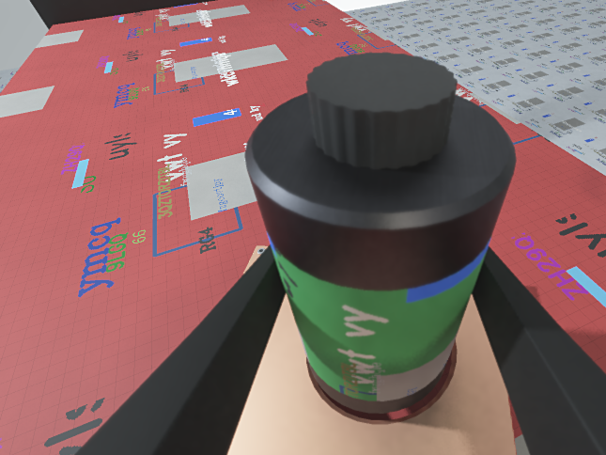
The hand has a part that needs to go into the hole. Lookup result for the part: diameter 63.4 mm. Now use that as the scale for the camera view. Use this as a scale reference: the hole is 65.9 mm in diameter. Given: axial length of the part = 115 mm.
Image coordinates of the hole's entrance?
(380, 344)

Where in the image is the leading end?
(377, 342)

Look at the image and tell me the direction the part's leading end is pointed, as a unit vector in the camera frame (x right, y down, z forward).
[-0.01, 0.67, 0.74]

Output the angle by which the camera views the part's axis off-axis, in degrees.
28°

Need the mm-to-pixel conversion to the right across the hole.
2.1

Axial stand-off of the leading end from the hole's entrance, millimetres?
4 mm

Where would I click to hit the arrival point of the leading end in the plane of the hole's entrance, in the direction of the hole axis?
(378, 346)

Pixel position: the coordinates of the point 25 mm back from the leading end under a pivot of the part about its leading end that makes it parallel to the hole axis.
(374, 312)

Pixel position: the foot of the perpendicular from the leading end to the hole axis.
(380, 340)

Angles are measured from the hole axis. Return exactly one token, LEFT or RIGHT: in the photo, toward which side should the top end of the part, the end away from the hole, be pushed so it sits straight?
LEFT

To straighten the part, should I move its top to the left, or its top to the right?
Top to the left

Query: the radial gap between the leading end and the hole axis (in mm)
2 mm
